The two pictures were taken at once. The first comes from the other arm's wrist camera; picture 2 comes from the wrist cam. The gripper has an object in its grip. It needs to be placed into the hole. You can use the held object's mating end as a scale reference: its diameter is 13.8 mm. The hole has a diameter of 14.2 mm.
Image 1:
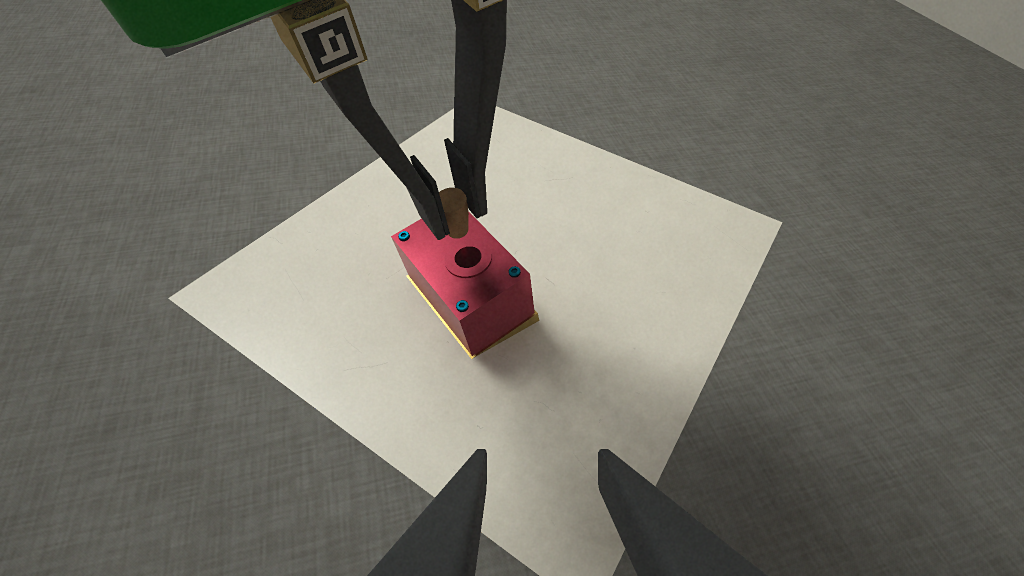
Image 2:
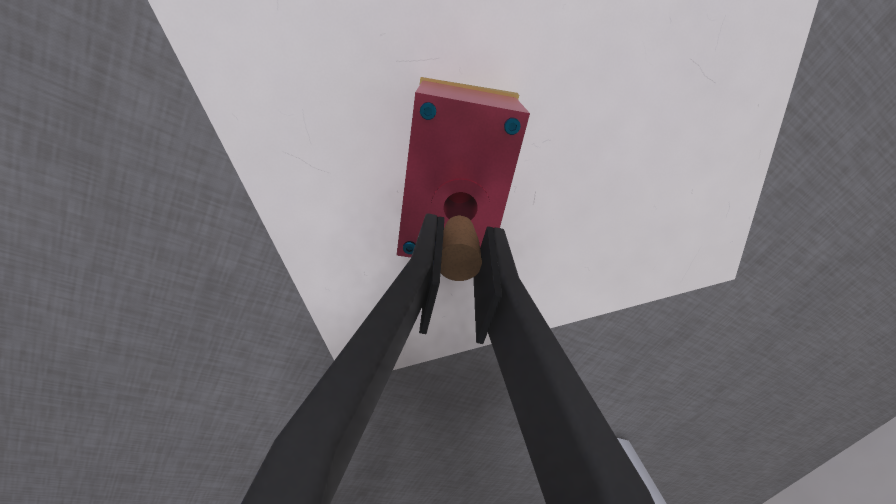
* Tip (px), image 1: (457, 230)
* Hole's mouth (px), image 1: (467, 257)
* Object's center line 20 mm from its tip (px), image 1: (450, 202)
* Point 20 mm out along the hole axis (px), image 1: (460, 231)
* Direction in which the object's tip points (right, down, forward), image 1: [0.06, 0.52, 0.85]
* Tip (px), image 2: (459, 228)
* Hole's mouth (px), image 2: (460, 208)
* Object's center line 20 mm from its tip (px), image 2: (459, 259)
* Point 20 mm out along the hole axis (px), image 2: (461, 229)
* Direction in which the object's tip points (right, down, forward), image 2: [0.02, -0.56, 0.83]
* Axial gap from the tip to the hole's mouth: 21.0 mm
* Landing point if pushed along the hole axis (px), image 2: (458, 205)
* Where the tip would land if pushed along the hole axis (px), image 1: (465, 256)

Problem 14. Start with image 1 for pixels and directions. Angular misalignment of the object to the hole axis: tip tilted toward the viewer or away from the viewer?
Away

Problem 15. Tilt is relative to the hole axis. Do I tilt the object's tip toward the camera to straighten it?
Yes.

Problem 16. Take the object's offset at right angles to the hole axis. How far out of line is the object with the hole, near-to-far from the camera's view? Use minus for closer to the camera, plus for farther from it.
+0.7 mm

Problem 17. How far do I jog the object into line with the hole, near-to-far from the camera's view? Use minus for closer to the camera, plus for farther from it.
-0.7 mm
